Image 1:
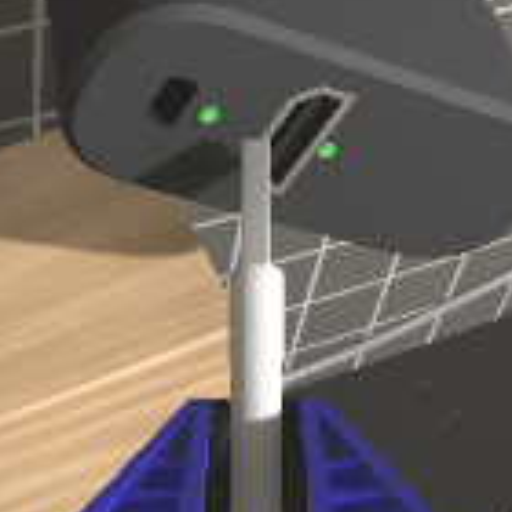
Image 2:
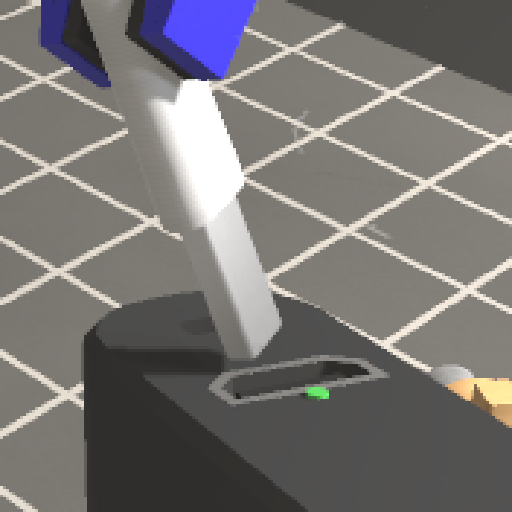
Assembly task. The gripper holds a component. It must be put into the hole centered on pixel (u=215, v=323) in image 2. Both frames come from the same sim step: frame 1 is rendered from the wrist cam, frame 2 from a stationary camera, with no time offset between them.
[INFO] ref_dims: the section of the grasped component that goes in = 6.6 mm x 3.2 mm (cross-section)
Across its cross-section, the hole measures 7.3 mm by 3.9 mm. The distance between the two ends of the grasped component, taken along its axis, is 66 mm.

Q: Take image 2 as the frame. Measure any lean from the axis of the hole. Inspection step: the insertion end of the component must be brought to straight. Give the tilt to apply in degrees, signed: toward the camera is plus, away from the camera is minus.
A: 9°

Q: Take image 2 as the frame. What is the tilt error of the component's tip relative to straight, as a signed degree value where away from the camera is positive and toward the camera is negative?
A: +9°

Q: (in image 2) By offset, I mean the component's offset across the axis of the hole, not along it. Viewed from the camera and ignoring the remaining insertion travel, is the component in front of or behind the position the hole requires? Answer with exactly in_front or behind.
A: in_front

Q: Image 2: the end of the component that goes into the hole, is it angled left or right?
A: right

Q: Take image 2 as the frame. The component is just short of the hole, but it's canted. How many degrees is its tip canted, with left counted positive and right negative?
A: -18°

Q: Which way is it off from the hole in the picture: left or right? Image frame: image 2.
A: Right

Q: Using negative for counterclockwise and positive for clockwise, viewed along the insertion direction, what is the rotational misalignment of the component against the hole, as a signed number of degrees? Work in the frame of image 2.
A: -32°
